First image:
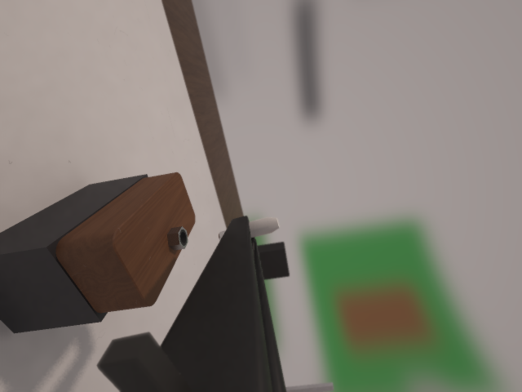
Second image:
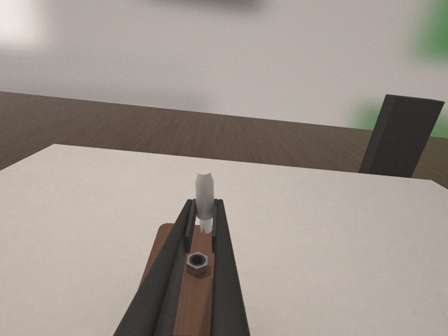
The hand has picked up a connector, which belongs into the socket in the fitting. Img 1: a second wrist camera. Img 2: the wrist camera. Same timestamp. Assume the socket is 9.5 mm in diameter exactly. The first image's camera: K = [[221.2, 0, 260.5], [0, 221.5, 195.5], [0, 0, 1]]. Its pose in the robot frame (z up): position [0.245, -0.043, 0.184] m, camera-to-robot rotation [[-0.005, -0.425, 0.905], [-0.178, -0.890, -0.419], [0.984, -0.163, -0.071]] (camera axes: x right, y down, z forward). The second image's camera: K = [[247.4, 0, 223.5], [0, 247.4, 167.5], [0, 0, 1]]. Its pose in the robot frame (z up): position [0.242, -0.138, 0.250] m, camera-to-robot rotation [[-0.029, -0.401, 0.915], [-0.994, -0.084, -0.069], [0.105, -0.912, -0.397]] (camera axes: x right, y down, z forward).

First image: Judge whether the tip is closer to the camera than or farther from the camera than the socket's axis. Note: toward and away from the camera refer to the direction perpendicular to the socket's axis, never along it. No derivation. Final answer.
farther

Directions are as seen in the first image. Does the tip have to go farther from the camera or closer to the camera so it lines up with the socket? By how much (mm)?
closer, 1.7 mm

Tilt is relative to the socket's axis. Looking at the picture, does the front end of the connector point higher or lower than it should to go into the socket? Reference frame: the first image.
lower

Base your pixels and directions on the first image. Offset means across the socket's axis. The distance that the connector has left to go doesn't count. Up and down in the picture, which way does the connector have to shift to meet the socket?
Up

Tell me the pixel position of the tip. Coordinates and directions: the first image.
(220, 237)

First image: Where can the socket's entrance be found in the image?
(183, 237)

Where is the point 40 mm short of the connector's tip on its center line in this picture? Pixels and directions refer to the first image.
(267, 225)

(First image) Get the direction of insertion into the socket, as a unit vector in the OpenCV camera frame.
[-0.98, 0.16, 0.07]

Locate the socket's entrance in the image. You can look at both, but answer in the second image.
(197, 259)

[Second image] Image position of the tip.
(206, 231)

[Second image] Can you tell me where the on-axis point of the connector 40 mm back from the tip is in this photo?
(204, 182)

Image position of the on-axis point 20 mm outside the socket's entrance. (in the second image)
(199, 239)

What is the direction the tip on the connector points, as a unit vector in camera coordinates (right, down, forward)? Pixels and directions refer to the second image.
[0.00, 0.92, 0.40]

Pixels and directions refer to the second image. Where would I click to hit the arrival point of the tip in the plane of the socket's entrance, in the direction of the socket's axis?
(203, 261)

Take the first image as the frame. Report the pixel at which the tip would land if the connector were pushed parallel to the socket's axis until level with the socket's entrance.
(184, 242)
